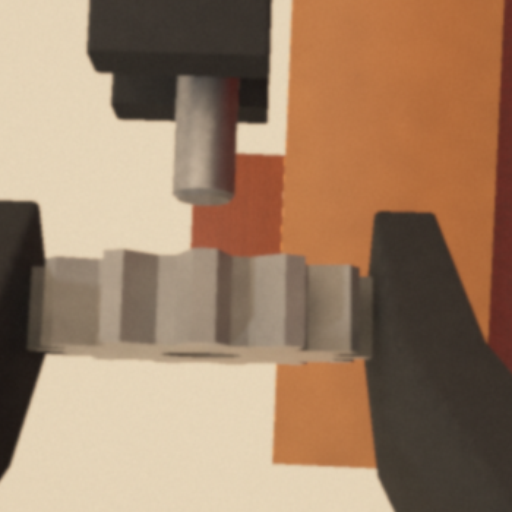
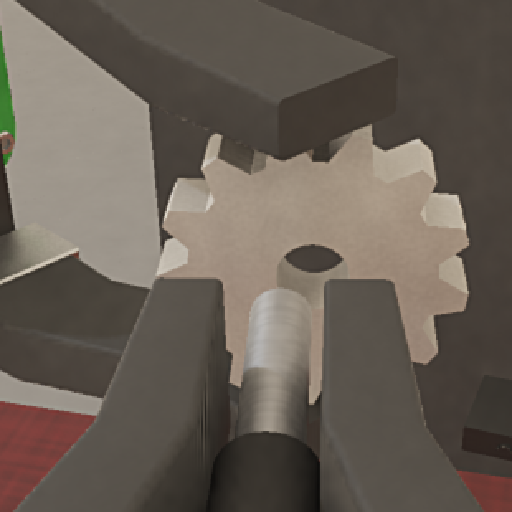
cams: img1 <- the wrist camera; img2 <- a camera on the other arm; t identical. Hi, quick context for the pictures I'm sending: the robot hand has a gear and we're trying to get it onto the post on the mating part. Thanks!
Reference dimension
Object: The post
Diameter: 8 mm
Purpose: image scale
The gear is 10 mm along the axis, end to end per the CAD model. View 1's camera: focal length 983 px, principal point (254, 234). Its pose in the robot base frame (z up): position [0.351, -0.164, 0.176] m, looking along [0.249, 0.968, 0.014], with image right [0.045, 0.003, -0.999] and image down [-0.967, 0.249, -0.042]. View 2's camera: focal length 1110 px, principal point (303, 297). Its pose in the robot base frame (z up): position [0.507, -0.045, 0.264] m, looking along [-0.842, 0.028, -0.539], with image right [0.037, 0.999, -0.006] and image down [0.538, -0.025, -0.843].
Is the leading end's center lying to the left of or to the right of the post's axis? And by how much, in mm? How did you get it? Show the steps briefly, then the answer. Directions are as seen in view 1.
Leading end at (203, 276), post at (203, 200)
Gap along the axis ≈ 9.2 mm
Pushed straight on, it lands at (206, 206)
Its miss has a component of 3.3 px to the right
Scale that way ≈ 7.75 px/mm
Offset = 3.3 / 7.75 = 0.4 mm
So: 0.4 mm right
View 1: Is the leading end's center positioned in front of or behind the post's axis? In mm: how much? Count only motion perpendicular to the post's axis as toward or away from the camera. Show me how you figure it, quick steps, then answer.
View 1: leading end at (203, 276), post at (203, 200)
View 2: leading end at (312, 277), post at (281, 312)
Let g be the gap along the axis, d the offset away from view 1's camera, and s the offset to the right in view 1
s ≈ 0.4 mm
In view 1 it looks 9.9 mm out along the axis: 0.98 g + 0.22 d = 9.9
In view 2 it looks 3.9 mm across the axis (right is positive): 0.99 d + 0.15 s = 3.9
Solving: g = 9.2 mm, d = 3.9 mm
So: 3.9 mm behind
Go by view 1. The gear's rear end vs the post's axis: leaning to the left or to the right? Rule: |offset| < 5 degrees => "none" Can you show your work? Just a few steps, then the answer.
Leading end at (203, 276)
10 mm back along its center line: (201, 354)
If it were straight, that would be at (200, 354)
The difference has a component of 0.7 px to the right
At about 7.85 px/mm, that's 0.7 / 7.85 = 0.1 mm
Its rear end leans asin(0.1 / 10) = 1° that way, so its leading end points to the left
So: none
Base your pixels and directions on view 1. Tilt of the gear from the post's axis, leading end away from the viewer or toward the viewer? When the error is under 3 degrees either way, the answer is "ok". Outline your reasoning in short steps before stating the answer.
If it were straight, the gear would be seen about 82° from end-on
It's seen about 82° from end-on
Its rear end leans 82 - 82 = 0°
So: ok
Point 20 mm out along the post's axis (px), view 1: (196, 358)
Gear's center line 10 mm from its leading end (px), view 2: (314, 242)
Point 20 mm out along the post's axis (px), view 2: (287, 238)
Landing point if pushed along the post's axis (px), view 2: (311, 313)
